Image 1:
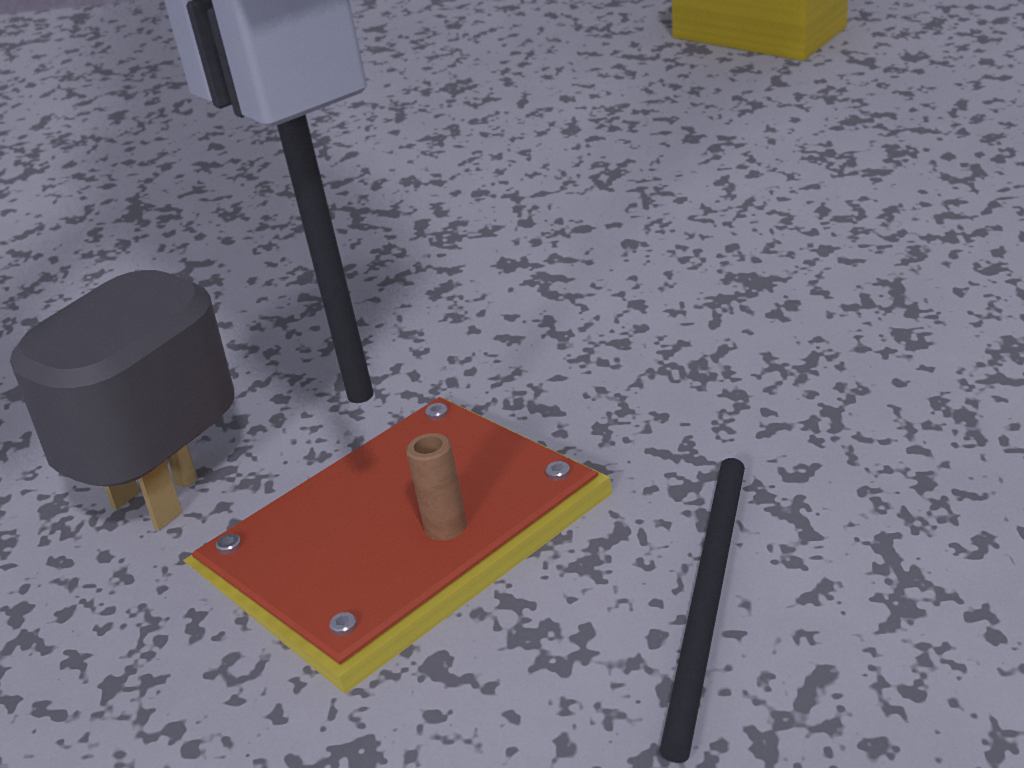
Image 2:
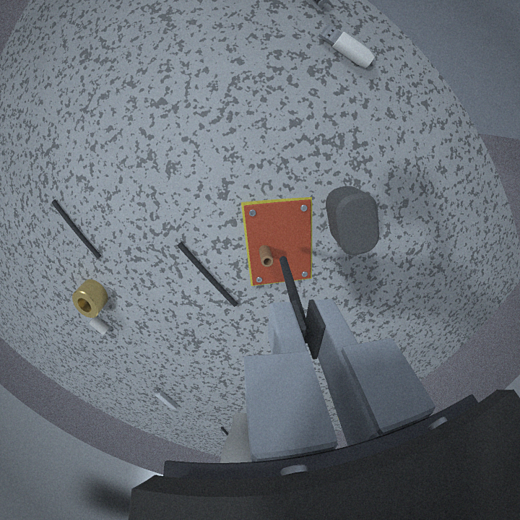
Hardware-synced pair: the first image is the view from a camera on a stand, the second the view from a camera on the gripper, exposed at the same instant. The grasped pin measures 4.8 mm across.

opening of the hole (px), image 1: x=428, y=445
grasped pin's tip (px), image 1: x=360, y=395
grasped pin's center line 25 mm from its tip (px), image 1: x=330, y=276
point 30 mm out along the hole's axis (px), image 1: x=396, y=301
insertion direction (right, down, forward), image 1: [0.14, 0.83, 0.53]
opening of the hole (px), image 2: x=267, y=261
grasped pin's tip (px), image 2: x=283, y=259
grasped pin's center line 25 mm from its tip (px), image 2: x=289, y=279
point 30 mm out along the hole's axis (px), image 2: x=273, y=285
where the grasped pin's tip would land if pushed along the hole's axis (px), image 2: x=280, y=252
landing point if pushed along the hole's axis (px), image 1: x=372, y=444

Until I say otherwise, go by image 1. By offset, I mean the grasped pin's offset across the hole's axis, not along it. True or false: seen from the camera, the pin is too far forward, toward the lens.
False

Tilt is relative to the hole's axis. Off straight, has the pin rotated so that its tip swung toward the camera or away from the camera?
Away from the camera

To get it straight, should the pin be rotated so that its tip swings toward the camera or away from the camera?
Toward the camera
